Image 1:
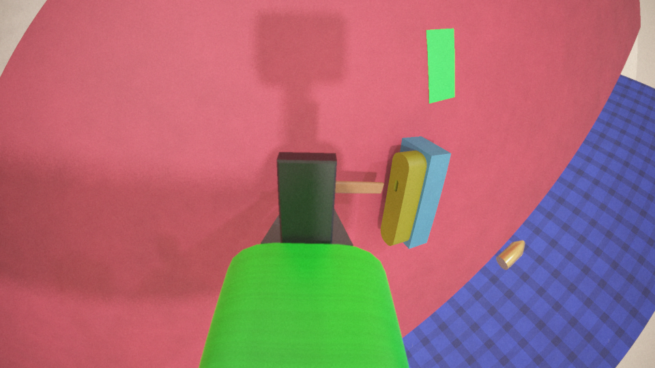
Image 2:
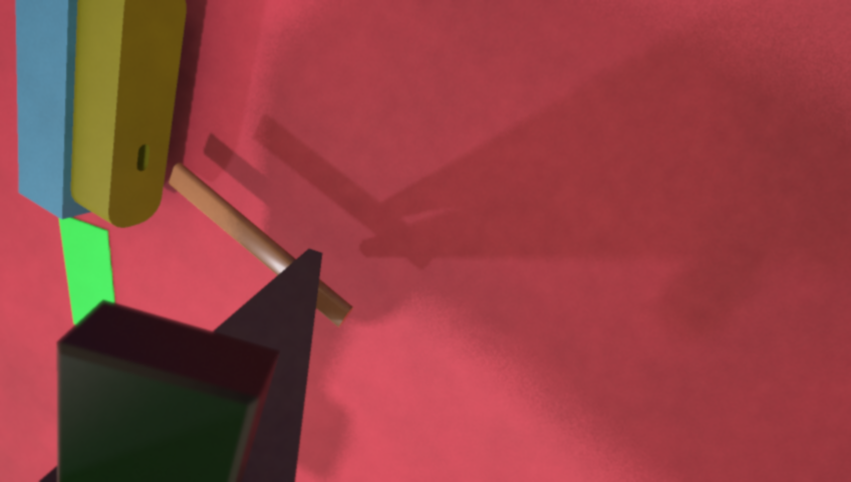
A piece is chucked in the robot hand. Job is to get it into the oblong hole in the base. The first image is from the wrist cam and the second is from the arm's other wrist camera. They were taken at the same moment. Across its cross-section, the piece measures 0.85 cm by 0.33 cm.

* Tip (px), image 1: (381, 187)
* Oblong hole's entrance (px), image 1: (396, 185)
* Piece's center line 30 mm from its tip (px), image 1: (343, 187)
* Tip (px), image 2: (175, 173)
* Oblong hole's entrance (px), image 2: (143, 157)
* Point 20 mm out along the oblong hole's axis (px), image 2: (193, 185)
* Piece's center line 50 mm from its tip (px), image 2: (296, 275)
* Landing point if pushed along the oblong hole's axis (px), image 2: (146, 157)
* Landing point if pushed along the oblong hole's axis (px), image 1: (395, 185)
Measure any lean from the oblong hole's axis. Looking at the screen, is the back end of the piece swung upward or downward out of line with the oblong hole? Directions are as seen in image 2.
downward
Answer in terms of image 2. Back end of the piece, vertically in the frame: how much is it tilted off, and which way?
10°, down
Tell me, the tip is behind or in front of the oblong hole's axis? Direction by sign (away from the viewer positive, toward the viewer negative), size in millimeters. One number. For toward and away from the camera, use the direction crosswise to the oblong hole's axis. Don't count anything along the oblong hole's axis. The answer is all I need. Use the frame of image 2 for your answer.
+0.8
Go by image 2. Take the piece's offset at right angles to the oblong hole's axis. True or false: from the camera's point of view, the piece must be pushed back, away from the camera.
False
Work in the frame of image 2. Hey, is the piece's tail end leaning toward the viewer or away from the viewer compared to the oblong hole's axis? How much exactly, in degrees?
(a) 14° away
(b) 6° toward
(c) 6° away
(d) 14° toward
c
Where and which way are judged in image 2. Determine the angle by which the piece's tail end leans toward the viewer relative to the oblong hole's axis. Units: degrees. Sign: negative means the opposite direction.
-6
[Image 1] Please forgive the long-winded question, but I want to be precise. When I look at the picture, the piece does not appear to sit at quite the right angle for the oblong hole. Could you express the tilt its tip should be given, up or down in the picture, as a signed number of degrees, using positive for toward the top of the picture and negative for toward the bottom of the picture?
+9°
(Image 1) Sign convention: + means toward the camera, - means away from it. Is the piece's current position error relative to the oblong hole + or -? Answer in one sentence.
The error is -.
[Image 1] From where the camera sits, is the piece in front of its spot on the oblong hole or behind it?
behind
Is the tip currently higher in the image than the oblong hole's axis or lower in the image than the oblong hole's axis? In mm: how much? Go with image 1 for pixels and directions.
Higher, 0.5 mm
